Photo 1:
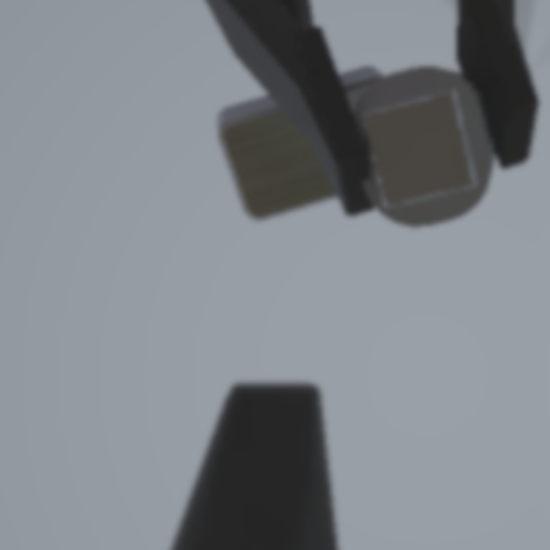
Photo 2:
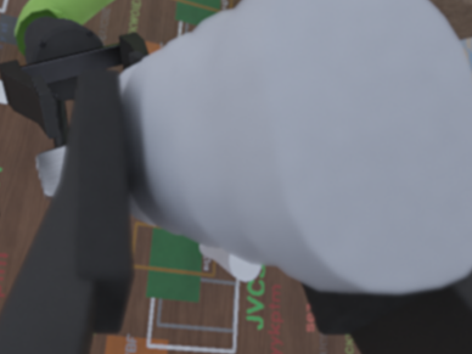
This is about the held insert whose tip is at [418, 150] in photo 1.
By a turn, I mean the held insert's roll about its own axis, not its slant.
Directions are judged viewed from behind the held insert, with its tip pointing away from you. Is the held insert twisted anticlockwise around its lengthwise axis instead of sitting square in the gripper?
Yes
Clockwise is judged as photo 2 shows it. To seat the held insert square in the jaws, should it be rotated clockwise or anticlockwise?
Clockwise
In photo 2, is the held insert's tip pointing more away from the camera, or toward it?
Away
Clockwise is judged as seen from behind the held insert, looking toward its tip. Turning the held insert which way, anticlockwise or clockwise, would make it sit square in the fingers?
Clockwise
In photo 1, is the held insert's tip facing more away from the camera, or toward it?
Toward
